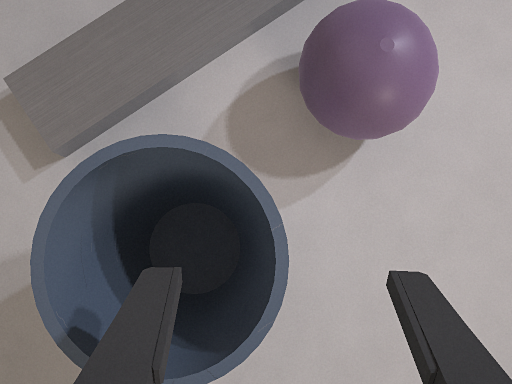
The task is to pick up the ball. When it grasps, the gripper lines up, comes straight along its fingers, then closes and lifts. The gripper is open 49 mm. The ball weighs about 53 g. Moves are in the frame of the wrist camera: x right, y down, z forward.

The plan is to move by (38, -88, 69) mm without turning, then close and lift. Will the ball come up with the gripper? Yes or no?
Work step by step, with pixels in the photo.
Open fingertips: (309, 15) and (434, 19)
Their height above the table: 39 mm
Way in: clear.
The fingers overlap it by 21 mm from their tips.
They meet a corner or a slope.
That's too steep for friction to hold.
Answer: No

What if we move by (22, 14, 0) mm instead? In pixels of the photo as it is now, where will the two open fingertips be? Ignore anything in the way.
(273, 334) and (477, 337)

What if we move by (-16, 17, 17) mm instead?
(135, 323) and (313, 326)

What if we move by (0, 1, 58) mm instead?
(207, 249) and (341, 251)
